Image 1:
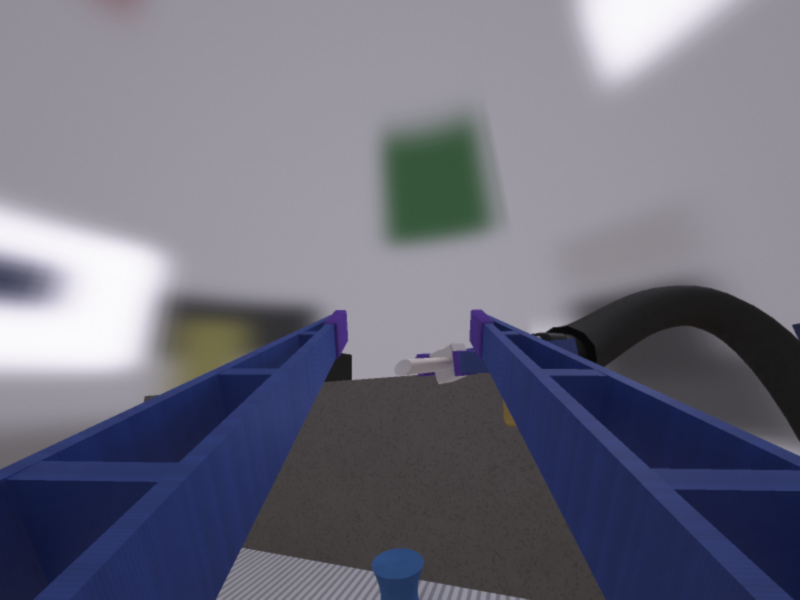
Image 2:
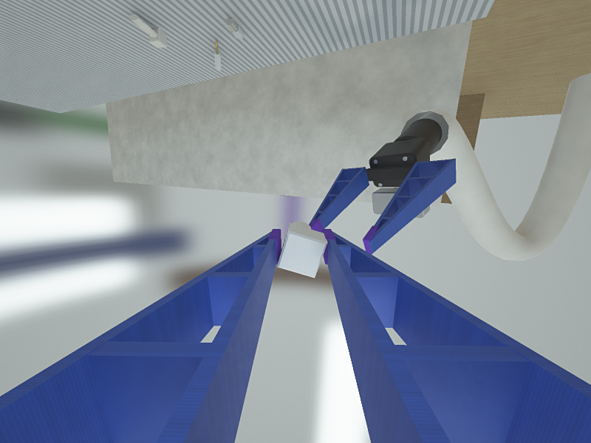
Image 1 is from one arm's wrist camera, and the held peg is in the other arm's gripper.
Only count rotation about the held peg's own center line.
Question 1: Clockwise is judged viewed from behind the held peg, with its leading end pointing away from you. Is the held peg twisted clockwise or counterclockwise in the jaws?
Clockwise
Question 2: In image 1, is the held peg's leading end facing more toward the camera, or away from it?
Toward
